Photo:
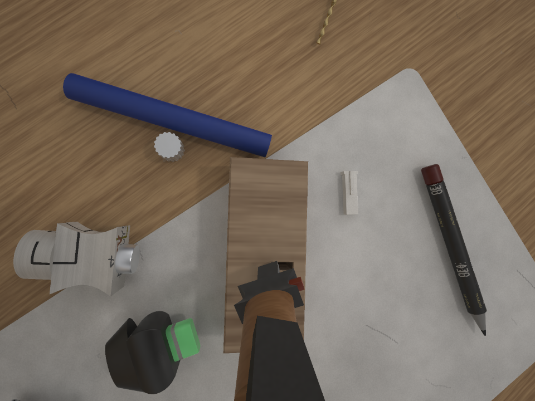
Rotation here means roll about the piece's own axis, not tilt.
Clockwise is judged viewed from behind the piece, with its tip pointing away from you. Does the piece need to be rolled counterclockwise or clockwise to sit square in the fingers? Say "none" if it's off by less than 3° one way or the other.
Clockwise
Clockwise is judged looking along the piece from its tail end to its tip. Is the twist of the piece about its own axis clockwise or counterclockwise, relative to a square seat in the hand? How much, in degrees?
Counterclockwise, 30.6°
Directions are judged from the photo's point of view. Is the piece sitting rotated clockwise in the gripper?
No
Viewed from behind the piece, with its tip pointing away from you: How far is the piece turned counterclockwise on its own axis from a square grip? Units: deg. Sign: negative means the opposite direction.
30.6
